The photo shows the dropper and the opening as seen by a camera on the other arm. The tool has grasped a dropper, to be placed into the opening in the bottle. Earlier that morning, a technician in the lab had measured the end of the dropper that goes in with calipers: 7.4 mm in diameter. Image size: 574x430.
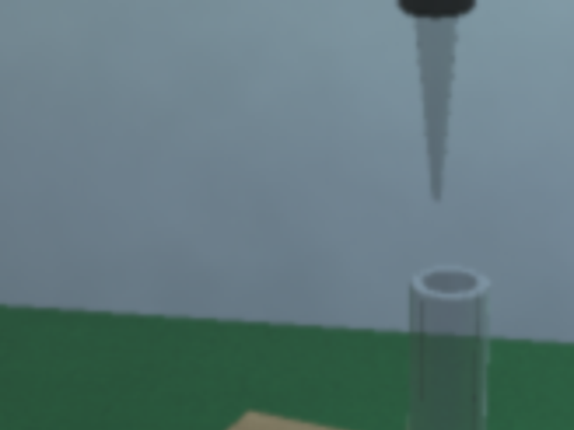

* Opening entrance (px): [449, 281]
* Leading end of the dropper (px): [436, 200]
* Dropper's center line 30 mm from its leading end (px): [436, 18]
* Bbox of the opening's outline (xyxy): [421, 270, 478, 293]
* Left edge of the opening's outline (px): [421, 281]
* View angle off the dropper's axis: 74 degrees
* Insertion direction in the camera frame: [-0.01, 0.83, 0.55]
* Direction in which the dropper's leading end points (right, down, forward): [0.01, 0.87, 0.49]
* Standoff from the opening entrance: 16 mm
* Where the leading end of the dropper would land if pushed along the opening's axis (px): [435, 289]
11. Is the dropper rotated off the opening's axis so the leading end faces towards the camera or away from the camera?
Towards
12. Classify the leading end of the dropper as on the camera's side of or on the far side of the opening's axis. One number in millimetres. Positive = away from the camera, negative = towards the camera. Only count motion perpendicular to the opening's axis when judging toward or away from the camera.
-3
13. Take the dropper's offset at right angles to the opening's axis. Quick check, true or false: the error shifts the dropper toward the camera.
True
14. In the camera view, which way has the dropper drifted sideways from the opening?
To the left
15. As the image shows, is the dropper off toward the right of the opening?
No
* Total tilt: 4 degrees
